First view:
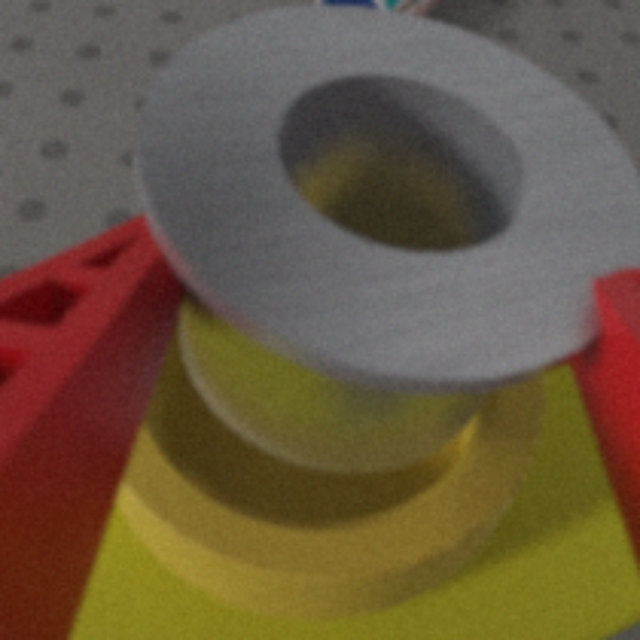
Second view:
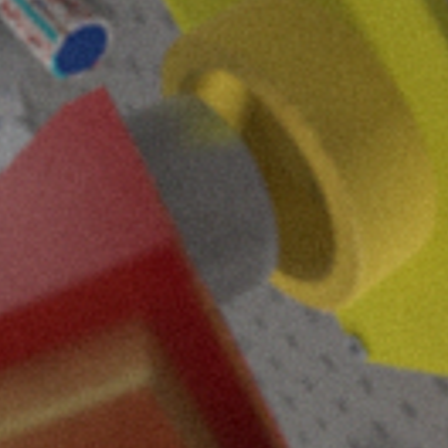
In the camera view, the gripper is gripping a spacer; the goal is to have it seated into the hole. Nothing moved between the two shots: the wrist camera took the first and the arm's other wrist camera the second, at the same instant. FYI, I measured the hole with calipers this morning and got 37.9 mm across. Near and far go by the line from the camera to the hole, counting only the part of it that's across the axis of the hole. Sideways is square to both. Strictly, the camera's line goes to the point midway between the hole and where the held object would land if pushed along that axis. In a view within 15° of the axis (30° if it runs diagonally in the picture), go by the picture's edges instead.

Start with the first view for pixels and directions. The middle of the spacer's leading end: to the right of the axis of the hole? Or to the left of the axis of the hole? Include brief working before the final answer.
Leading end at (338, 335), hole at (318, 368)
Gap along the axis ≈ 7.3 mm
Pushed straight in, it lands at (334, 369)
Its miss has a component of 16.3 px to the right
Scale that way ≈ 8.89 px/mm
Offset = 16.3 / 8.89 = 1.8 mm
Answer: Right
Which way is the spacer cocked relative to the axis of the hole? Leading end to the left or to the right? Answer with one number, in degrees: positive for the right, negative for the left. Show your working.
Leading end at (338, 335)
20 mm back along its center line: (383, 216)
If it were straight, that would be at (354, 214)
The difference has a component of 29.4 px to the right
At about 10.94 px/mm, that's 29.4 / 10.94 = 2.7 mm
Its tail end leans asin(2.7 / 20) = 8° that way, so its leading end points to the left
Answer: -8
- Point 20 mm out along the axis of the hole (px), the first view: (329, 261)
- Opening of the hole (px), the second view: (252, 178)
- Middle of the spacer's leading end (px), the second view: (214, 191)
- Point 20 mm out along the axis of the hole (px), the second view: (153, 241)
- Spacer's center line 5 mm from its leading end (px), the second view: (188, 203)
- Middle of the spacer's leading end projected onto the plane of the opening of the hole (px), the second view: (249, 168)
